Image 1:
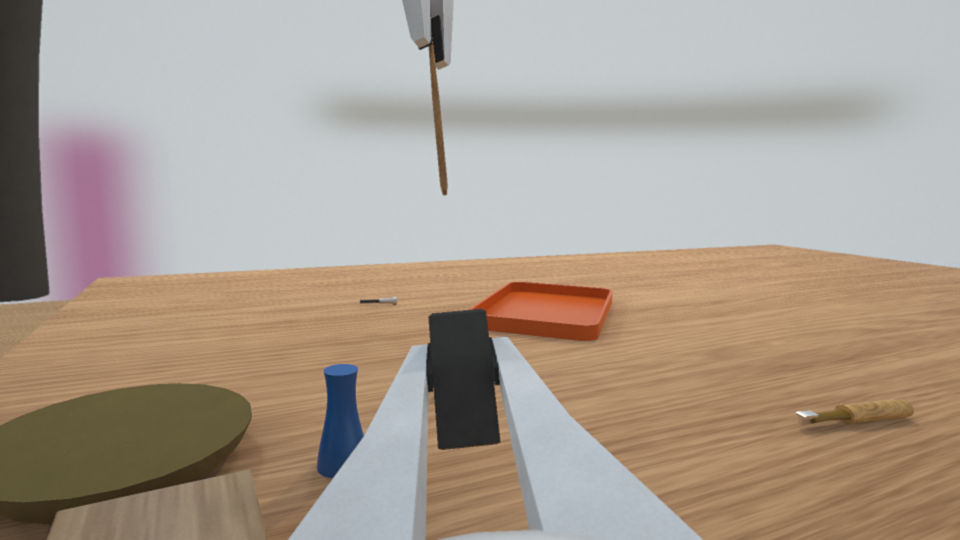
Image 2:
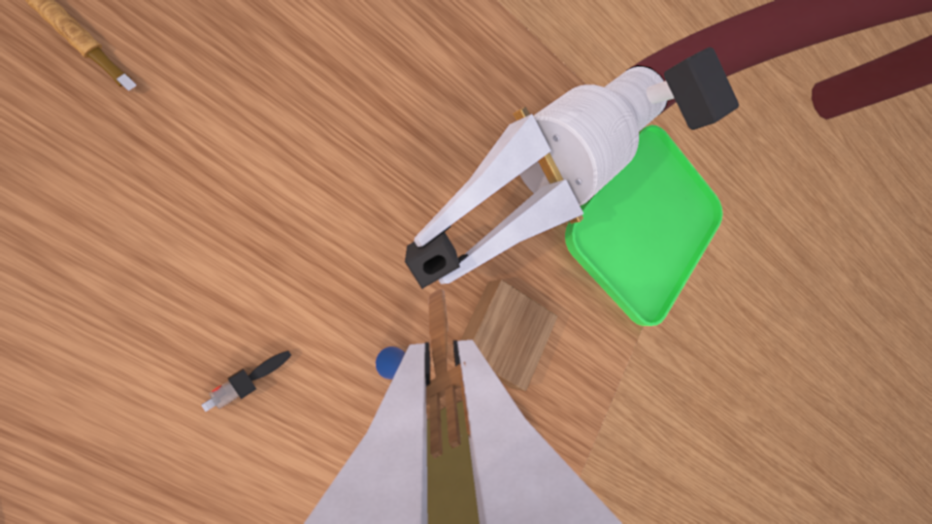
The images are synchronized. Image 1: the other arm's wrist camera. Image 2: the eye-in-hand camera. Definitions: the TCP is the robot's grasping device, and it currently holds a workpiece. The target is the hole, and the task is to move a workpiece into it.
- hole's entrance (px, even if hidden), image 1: (456, 318)
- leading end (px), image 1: (444, 192)
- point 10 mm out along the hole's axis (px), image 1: (454, 291)
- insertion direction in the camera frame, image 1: [0.10, 0.94, -0.33]
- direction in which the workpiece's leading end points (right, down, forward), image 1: [0.10, 0.94, -0.34]
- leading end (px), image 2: (436, 292)
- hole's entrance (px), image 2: (434, 264)
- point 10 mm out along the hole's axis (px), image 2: (434, 269)
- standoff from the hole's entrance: 49.8 mm
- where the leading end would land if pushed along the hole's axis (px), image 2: (434, 265)
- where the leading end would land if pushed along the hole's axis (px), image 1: (456, 318)
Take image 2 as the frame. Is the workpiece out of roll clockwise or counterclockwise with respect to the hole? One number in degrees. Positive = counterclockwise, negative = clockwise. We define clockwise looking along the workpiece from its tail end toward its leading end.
0
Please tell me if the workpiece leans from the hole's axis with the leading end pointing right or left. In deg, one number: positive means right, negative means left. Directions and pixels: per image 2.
0
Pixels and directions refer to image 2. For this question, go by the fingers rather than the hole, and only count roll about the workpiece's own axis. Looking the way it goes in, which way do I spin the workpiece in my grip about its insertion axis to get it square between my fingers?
Clockwise
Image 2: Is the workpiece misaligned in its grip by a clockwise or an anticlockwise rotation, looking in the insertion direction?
Anticlockwise
